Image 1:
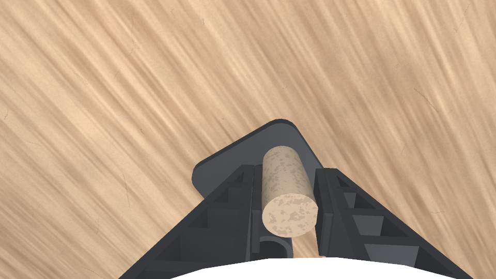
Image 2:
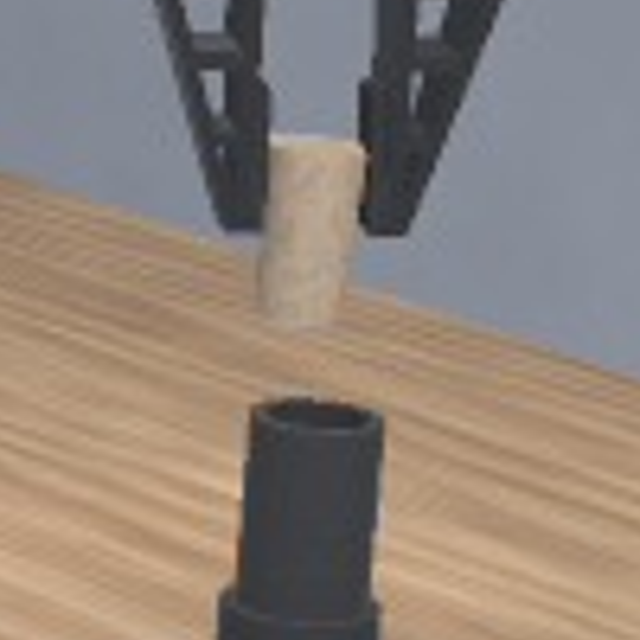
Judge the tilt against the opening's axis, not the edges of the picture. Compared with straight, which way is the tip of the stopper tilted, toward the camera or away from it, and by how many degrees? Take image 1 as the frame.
Toward the camera, 2°
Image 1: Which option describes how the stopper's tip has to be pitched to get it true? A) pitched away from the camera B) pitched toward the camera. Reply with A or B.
A
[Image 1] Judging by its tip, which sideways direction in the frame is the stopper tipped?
Left
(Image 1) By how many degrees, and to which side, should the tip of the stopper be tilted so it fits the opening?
2° to the right
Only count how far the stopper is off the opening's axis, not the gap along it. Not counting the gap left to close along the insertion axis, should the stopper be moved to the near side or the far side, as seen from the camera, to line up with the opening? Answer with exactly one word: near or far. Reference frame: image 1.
far
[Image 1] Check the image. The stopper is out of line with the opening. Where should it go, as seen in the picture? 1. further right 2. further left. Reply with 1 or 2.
2
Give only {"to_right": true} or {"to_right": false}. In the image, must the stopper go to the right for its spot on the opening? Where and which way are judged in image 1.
{"to_right": false}
